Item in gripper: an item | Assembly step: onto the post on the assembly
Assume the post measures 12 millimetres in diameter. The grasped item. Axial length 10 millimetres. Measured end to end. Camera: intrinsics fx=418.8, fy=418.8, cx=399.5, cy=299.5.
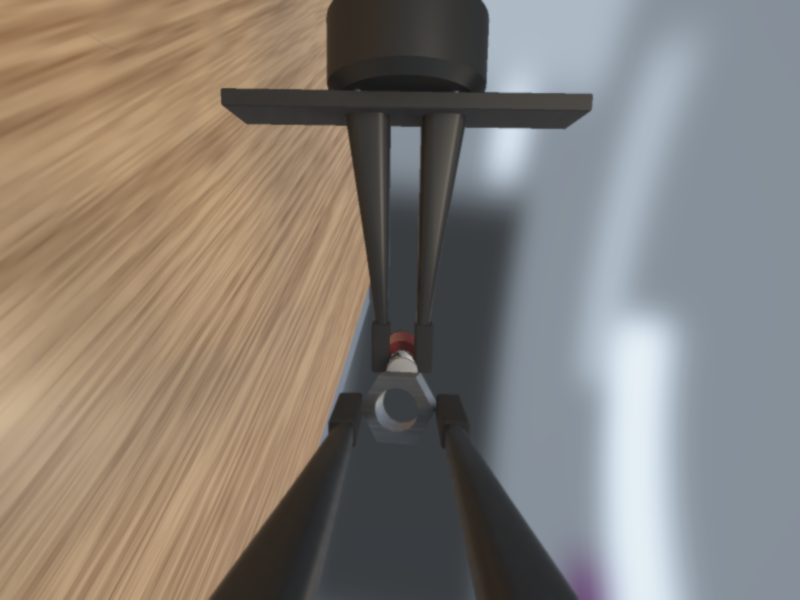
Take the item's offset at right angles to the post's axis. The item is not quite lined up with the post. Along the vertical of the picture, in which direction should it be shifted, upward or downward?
Upward
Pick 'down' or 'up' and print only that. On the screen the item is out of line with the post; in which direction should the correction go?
up
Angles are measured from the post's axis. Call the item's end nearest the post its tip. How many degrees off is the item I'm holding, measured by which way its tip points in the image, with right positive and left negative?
10.4°
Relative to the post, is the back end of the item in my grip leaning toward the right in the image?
No
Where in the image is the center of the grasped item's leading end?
[402, 402]
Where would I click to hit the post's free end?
[402, 372]
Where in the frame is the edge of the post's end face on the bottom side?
[402, 388]
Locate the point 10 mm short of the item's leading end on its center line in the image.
[396, 409]
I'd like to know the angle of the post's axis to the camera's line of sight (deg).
10.3 degrees
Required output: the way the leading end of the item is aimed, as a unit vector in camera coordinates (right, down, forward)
[0.18, 0.03, 0.98]
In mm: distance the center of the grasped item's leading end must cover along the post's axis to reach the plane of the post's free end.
Unclear from nearly end-on: roughly 21 to 38 mm. A side view would help.
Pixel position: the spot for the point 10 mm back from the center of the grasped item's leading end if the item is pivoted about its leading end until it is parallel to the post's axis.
[402, 411]
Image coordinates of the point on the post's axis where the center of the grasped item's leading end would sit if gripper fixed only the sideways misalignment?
[402, 387]
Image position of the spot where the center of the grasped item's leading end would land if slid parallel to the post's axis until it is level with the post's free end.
[402, 384]
